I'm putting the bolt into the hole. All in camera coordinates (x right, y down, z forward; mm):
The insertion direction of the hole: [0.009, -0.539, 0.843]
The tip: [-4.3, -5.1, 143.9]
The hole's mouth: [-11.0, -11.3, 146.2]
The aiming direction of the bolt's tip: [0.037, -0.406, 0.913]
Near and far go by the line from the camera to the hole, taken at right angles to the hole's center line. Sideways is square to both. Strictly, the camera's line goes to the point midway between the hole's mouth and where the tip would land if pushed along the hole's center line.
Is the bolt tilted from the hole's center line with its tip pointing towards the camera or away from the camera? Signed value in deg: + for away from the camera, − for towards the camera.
8.4
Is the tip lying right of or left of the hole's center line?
Right
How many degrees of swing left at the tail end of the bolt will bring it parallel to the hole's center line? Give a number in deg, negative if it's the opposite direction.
-2.7
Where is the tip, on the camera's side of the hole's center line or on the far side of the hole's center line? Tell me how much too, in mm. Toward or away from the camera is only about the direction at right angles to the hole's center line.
Far side, 3.2 mm
